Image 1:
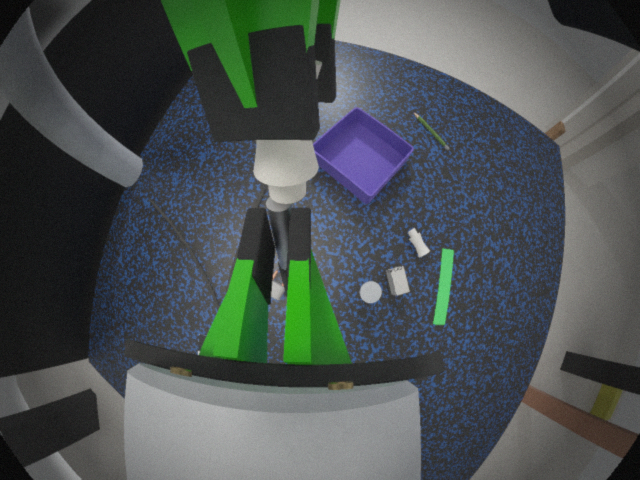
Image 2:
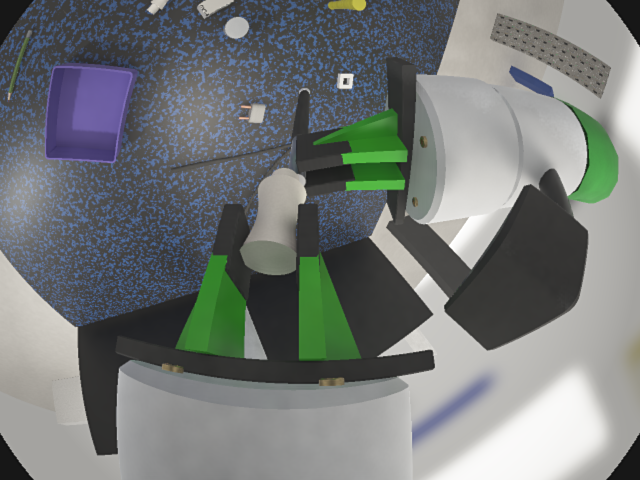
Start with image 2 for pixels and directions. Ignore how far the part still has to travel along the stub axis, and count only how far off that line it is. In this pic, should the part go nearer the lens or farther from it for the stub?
Farther

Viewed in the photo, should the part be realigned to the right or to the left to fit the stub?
Right

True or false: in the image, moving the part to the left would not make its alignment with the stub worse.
False

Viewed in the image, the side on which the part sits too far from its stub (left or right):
Left

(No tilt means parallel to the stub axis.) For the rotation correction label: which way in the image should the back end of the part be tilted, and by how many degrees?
Right, 2.8°

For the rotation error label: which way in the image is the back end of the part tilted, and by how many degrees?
Left, 2.8°

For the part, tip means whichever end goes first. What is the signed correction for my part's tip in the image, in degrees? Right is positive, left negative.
-2.8°
